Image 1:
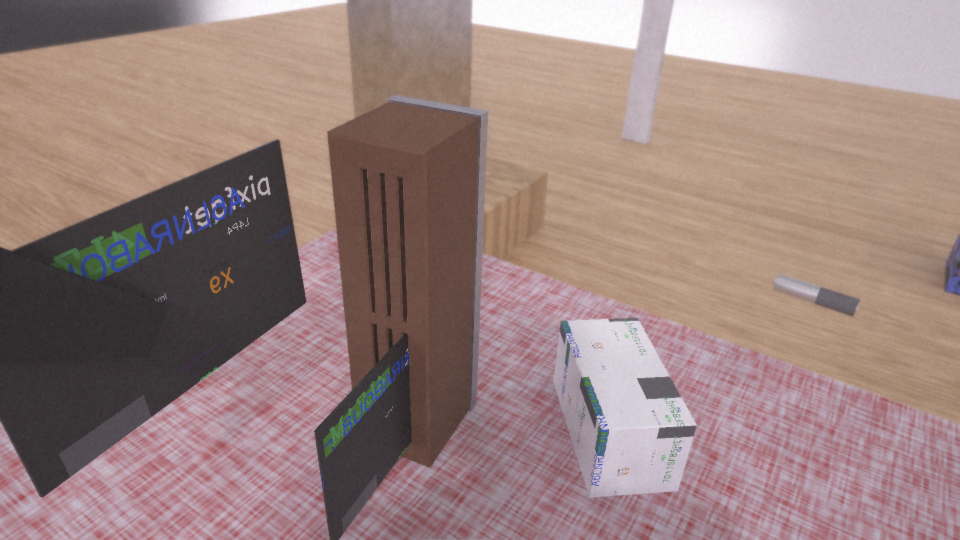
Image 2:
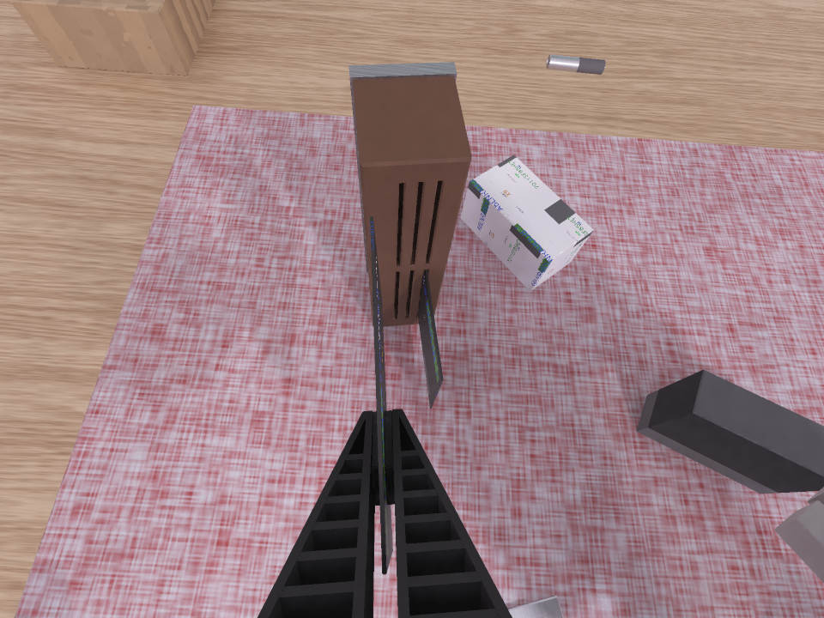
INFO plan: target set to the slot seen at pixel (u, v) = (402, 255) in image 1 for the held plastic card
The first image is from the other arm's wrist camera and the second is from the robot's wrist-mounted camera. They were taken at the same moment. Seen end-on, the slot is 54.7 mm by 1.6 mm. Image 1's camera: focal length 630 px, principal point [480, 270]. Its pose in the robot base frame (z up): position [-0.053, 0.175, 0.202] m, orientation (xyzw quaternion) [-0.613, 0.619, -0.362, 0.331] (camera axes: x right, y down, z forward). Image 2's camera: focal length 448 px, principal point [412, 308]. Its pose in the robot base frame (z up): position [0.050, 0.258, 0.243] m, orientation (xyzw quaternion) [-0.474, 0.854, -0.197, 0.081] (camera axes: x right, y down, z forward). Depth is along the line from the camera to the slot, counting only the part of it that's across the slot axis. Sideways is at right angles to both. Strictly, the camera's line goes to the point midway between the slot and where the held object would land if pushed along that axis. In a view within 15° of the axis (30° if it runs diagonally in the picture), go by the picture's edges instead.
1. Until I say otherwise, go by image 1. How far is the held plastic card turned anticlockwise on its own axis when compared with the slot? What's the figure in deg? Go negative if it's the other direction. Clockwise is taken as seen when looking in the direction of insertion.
2
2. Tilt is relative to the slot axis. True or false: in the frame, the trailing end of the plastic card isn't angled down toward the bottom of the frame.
True
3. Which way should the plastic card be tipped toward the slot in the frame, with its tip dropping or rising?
rising
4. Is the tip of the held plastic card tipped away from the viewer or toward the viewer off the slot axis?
Toward
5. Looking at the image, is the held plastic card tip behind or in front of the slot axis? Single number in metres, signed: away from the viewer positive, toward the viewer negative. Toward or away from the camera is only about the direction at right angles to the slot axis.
0.0067
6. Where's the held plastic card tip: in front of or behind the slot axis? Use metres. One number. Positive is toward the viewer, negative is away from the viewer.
-0.0067
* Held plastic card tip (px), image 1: [293, 226]
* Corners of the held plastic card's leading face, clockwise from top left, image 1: [278, 143], [280, 144], [306, 298], [304, 297]
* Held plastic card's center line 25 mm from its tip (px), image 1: [229, 263]
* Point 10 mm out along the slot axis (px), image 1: [385, 269]
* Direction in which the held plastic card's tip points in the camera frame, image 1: [0.46, -0.45, 0.77]
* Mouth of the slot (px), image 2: [432, 229]
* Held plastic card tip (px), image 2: [376, 264]
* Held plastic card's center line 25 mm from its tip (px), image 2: [379, 335]
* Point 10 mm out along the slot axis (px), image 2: [436, 251]
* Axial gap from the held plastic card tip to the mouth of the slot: 0.0231 m
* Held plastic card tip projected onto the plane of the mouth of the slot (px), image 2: [371, 208]
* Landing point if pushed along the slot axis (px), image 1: [338, 197]
